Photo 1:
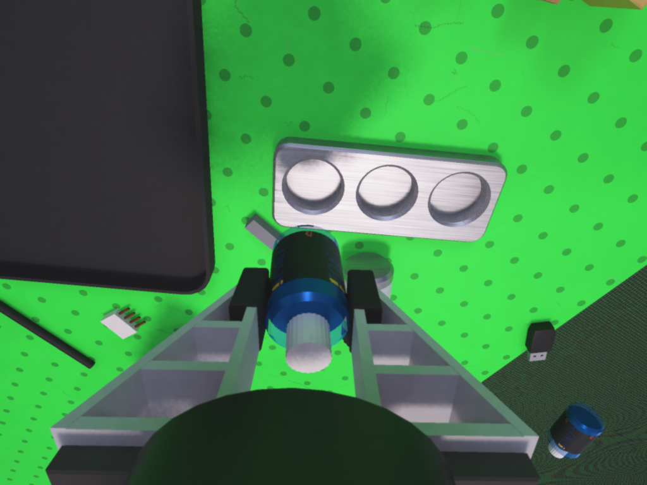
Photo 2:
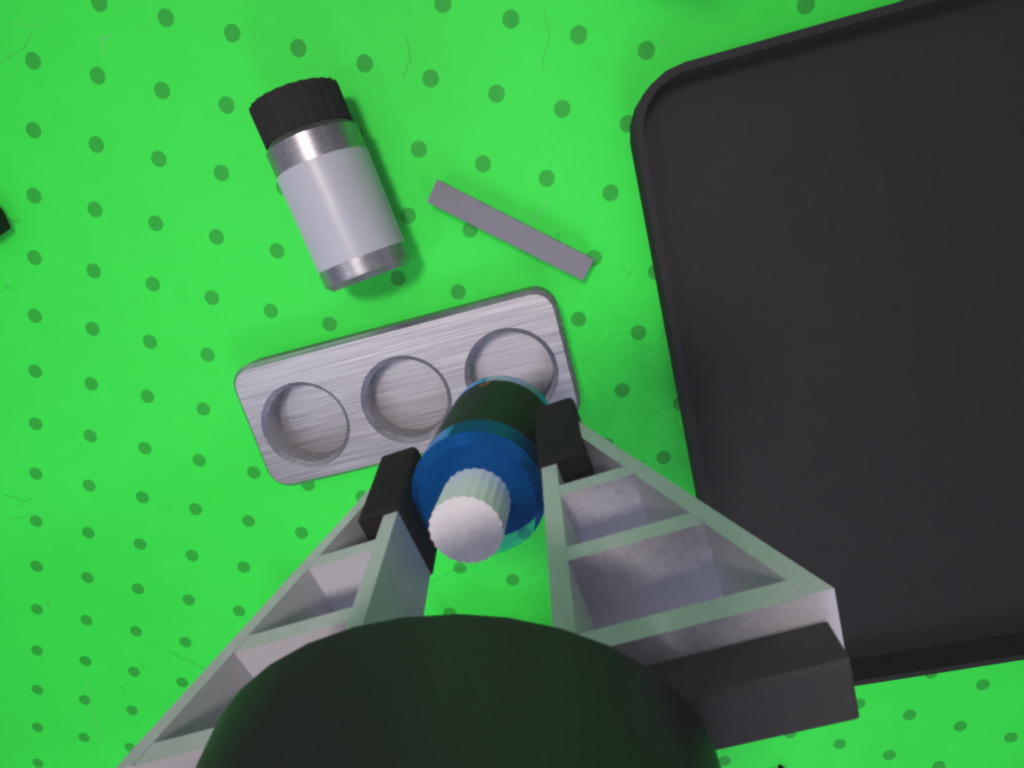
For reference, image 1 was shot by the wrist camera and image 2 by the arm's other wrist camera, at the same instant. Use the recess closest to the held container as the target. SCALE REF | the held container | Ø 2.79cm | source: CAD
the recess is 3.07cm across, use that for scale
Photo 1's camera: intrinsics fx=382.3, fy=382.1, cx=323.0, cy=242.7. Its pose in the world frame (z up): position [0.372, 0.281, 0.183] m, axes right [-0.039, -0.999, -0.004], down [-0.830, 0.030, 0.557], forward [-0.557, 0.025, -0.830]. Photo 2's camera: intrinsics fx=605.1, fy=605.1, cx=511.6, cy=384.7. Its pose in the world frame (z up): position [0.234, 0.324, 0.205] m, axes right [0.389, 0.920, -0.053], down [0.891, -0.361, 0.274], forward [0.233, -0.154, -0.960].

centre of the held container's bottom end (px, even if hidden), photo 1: [306, 250]
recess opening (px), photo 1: [313, 187]
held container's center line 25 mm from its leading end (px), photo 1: [307, 289]
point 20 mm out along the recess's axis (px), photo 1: [312, 204]
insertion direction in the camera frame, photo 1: [0.00, -0.56, 0.83]
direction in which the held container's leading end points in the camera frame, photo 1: [-0.05, -0.56, 0.83]
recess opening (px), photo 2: [511, 374]
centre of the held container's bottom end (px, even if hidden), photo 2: [503, 422]
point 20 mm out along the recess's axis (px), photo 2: [507, 389]
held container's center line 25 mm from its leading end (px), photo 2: [490, 460]
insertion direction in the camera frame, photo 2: [0.05, -0.27, 0.96]
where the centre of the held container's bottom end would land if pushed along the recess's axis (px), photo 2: [513, 369]
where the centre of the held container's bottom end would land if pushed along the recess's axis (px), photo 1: [310, 189]
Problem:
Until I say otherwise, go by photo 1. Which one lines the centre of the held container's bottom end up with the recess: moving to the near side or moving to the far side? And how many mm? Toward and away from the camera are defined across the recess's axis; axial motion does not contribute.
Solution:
1.5 mm to the near side
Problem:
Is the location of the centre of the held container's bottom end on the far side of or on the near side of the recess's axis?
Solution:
far side
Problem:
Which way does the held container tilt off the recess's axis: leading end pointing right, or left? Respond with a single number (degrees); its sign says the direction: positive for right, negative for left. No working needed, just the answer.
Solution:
-3
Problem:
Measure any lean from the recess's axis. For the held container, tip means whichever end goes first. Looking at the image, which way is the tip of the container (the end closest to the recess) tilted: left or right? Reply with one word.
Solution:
left
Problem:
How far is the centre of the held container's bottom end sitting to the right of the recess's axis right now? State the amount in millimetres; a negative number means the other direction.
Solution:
-1.4
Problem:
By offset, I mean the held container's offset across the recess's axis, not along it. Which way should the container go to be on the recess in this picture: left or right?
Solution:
right
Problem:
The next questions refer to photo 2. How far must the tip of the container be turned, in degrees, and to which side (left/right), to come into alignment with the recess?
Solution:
3 degrees, left
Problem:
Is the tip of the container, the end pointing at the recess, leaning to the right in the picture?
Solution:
Yes
